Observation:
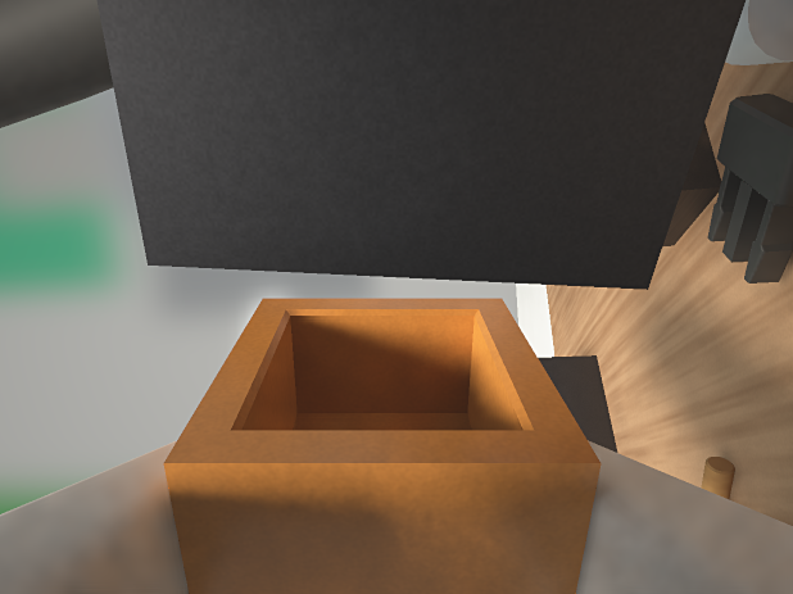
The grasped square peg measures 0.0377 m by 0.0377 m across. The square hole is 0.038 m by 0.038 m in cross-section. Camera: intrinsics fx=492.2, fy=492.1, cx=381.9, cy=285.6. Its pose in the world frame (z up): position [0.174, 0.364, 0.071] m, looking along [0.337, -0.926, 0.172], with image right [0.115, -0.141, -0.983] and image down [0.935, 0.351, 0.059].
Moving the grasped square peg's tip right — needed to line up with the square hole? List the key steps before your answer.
Tip at [396, 200], square hole at [382, 356]
Gap along the axis ≈ 30.4 mm
Pushed straight in, it lands at [393, 431]
Its miss has a component of 11.7 px right
Scale that way ≈ 6.66 px/mm
Offset = 11.7 / 6.66 = 1.8 mm
So: No
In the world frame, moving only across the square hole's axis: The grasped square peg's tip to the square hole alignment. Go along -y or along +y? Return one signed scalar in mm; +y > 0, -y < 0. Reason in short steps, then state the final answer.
Move right ≈ -1.8 mm, along [0.11, -0.13, -0.98]
Move farther from the camera ≈ 20.1 mm, along [-0.01, -0.99, 0.13]
y: -1.8 × -0.13 + 20.1 × -0.99 = -19.7 mm
So: -19.7
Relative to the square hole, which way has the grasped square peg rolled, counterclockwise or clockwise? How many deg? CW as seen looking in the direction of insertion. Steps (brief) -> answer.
Across its tip, its midline runs from [223, 191] to [568, 208]
Matched to the square hole, that would run from [222, 191] to [567, 208]
So it's rolled about 1° clockwise
So: 1 degree clockwise
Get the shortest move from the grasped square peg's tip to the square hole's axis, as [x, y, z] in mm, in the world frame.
[-0.5, -19.7, 4.3]
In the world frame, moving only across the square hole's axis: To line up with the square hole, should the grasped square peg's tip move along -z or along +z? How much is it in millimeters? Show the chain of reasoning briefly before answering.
Move right ≈ -1.8 mm, along [0.11, -0.13, -0.98]
Move farther from the camera ≈ 20.1 mm, along [-0.01, -0.99, 0.13]
z: -1.8 × -0.98 + 20.1 × 0.13 = 4.4 mm
So: 4.4 mm +z
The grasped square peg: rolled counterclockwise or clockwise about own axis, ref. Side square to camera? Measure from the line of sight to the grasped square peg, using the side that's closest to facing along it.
Counterclockwise
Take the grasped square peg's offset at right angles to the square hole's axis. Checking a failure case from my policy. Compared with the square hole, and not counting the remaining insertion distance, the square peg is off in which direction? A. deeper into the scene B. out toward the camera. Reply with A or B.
B
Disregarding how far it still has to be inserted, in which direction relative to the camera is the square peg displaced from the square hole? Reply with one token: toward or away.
toward
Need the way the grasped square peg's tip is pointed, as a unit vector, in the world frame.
[0.98, -0.11, 0.18]
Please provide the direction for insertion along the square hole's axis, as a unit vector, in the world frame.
[0.99, 0.00, 0.12]
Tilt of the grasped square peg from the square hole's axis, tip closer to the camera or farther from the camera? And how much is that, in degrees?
7 degrees farther
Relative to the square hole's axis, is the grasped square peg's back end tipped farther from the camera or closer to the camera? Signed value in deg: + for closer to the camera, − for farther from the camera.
7
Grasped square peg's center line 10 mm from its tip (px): [402, 103]
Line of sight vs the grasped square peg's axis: 72 degrees
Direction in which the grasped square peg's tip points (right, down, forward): [-0.05, 0.88, 0.46]
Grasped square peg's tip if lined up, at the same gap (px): [382, 174]
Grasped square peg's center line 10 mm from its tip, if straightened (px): [397, 102]
